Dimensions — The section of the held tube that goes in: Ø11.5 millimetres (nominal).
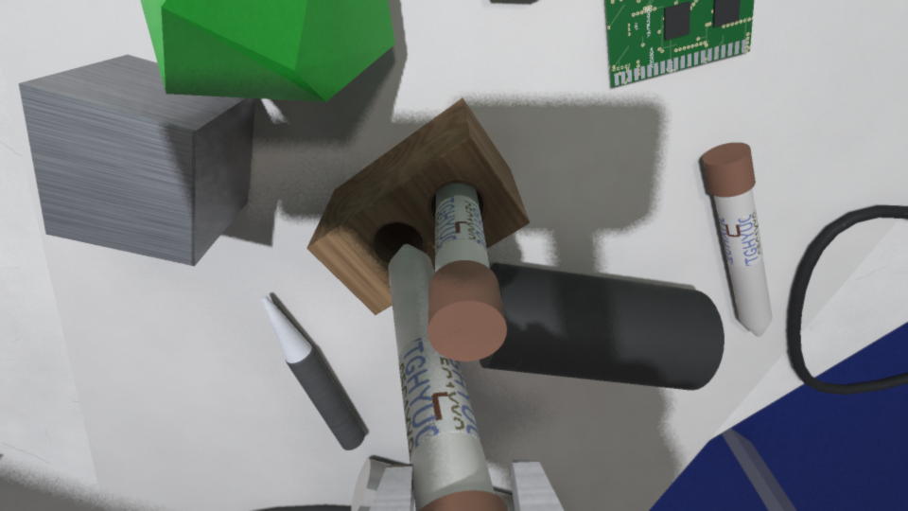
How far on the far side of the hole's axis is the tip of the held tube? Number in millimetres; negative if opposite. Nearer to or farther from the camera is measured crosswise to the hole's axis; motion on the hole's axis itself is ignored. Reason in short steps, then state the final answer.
Tip at (406, 248), hole at (398, 246)
Gap along the axis ≈ 0.4 mm
Pushed straight in, it lands at (406, 247)
Its miss has a component of 0.3 px further from the camera
Scale that way ≈ 3.09 px/mm
Offset = 0.3 / 3.09 = 0.1 mm
Answer: 0.1

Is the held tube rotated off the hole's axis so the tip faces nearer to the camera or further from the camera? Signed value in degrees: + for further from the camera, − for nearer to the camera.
2
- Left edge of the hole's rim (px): (372, 243)
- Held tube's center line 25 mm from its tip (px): (417, 302)
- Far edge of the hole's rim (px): (395, 267)
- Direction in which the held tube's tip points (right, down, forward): [-0.18, -0.51, 0.84]
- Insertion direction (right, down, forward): [-0.03, -0.53, 0.85]
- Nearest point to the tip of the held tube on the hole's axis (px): (398, 247)
